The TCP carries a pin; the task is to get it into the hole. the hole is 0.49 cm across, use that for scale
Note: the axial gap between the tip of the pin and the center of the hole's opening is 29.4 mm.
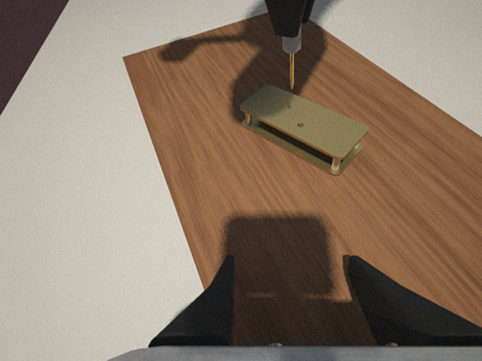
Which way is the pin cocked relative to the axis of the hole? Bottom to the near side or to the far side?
near side
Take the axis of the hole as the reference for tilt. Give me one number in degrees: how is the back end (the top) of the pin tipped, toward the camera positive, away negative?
-5.7°
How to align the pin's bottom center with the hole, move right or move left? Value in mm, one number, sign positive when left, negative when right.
-7.3
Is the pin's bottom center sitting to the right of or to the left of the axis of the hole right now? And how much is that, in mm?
left, 7.3 mm
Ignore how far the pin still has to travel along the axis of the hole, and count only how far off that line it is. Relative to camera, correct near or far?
Near
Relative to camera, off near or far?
Far
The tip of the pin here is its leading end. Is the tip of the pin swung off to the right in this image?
Yes.
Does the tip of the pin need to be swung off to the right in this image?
No.
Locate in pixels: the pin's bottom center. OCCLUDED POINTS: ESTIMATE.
(292, 89)
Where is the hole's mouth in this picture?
(300, 125)
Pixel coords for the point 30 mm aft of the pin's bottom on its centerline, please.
(291, 43)
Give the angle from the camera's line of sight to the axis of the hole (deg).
48.2°
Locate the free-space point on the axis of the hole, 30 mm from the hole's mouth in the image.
(303, 90)
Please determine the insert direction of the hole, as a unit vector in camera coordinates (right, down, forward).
[0.10, 0.62, 0.78]
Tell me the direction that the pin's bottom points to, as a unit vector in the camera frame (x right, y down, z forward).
[0.12, 0.69, 0.71]
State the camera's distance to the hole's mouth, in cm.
22.4 cm
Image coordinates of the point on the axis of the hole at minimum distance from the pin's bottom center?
(303, 91)
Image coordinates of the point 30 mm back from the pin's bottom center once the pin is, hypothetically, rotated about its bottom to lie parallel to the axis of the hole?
(293, 45)
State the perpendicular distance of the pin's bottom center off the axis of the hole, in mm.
7.6 mm
